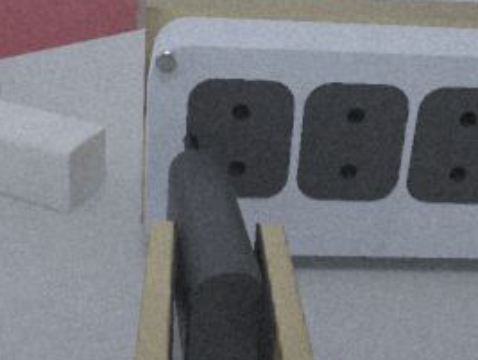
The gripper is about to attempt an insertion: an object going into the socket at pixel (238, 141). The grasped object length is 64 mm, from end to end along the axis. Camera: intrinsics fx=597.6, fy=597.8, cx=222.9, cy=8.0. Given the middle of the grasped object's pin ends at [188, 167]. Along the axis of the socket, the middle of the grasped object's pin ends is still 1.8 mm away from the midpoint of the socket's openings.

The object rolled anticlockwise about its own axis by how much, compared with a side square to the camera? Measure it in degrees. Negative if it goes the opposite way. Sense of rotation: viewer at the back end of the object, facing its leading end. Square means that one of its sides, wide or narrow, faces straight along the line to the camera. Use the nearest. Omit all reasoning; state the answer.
-13

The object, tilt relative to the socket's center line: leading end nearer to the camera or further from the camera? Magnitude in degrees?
1 degree nearer

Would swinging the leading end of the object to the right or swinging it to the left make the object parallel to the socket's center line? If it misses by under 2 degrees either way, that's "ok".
right

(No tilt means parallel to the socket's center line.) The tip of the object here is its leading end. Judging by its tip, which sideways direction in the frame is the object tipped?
Left

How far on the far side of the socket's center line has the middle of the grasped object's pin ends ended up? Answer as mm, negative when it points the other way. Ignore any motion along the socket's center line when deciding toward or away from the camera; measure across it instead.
6.6

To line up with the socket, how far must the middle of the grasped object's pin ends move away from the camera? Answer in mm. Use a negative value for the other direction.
-6.6

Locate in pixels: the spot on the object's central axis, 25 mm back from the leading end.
[199, 217]

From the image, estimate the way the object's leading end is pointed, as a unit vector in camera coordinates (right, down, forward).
[-0.17, -0.28, 0.94]

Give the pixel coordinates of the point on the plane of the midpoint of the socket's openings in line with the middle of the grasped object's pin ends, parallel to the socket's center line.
[188, 164]
